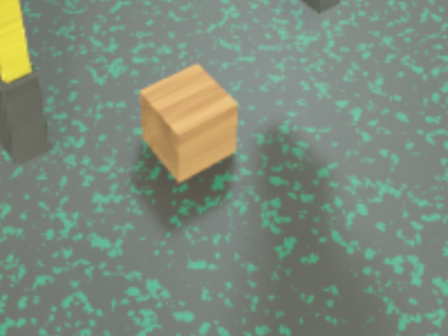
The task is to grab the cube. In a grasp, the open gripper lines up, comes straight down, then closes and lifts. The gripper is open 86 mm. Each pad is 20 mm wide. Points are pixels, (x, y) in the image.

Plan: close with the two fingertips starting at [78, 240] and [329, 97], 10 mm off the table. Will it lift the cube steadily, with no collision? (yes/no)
yes
